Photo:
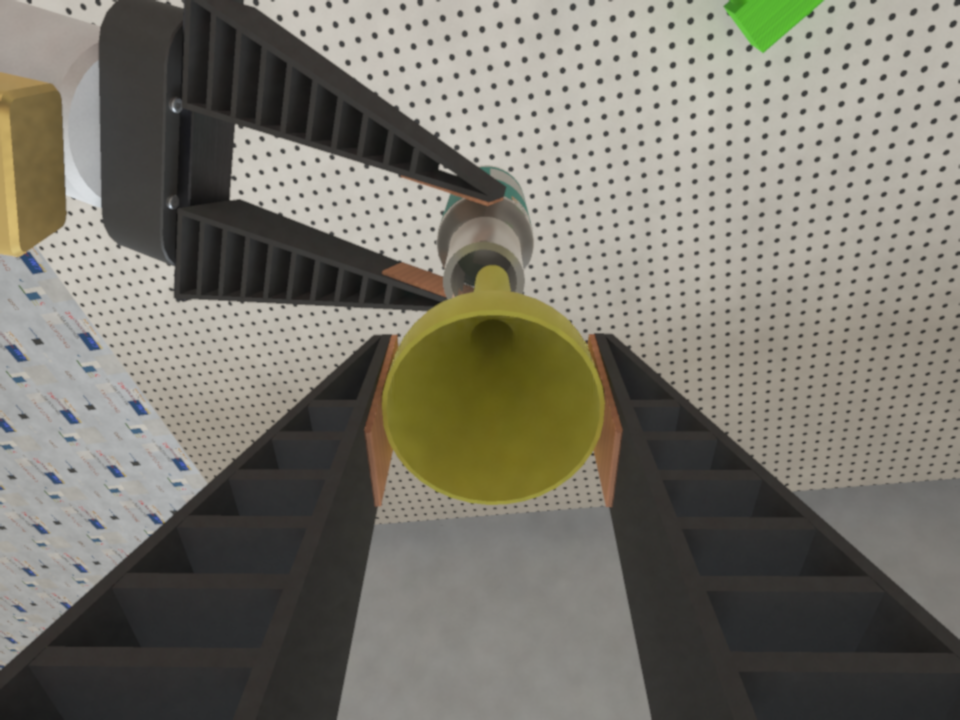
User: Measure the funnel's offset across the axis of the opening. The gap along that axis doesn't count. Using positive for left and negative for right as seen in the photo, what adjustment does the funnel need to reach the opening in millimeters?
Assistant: +2.4 mm

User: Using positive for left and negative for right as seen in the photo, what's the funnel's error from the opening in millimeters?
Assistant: -2.4 mm

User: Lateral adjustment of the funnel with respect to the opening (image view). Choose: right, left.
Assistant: Left

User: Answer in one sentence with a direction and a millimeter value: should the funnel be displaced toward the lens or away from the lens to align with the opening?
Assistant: It should be displaced 1.1 mm away from the lens.
